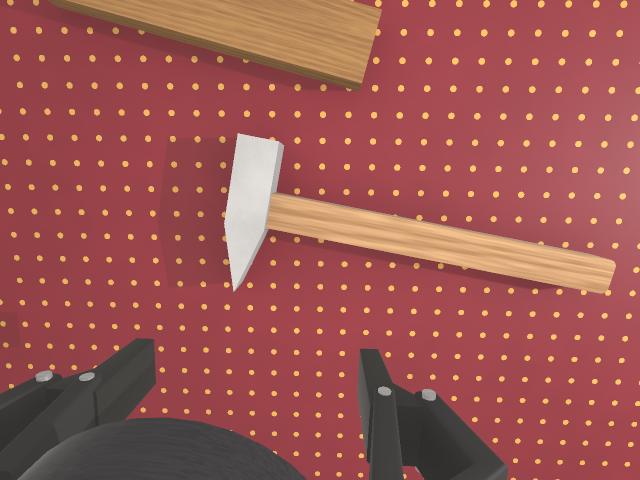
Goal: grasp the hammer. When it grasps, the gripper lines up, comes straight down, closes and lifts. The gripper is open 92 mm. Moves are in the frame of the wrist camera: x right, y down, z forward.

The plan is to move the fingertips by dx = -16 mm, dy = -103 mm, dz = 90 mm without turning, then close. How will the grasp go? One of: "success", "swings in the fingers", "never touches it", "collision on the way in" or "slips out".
success
